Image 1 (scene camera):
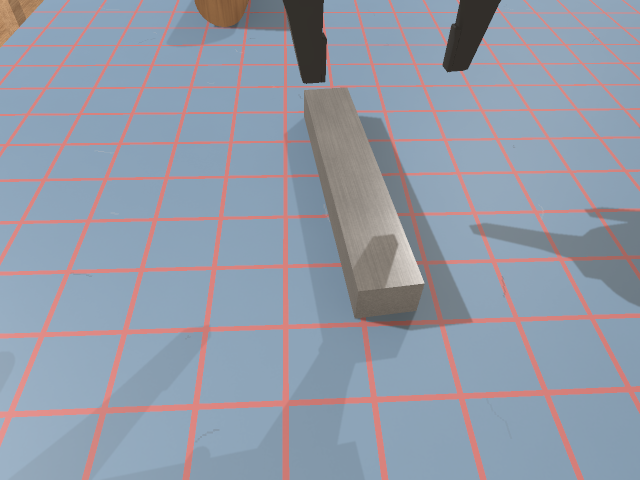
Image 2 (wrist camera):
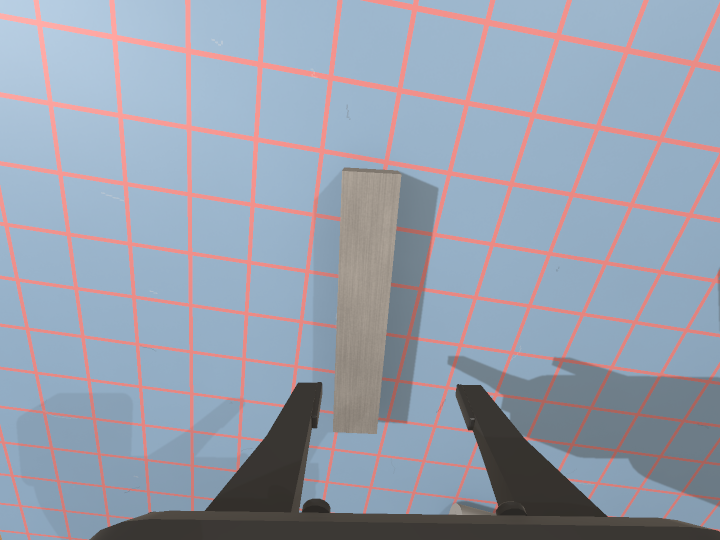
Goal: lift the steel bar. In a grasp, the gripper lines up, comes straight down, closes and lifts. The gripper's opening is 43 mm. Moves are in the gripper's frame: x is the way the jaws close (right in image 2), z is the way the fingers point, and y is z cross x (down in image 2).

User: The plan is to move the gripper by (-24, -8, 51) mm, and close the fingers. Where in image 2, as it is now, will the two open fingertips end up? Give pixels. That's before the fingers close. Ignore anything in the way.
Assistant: (281, 294) and (376, 296)

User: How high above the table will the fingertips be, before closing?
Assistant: 3 mm

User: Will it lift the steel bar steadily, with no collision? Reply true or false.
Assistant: false

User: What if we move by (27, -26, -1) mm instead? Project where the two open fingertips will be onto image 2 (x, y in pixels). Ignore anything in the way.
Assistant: (410, 318) and (556, 320)

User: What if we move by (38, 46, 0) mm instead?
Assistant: (428, 489) and (545, 491)
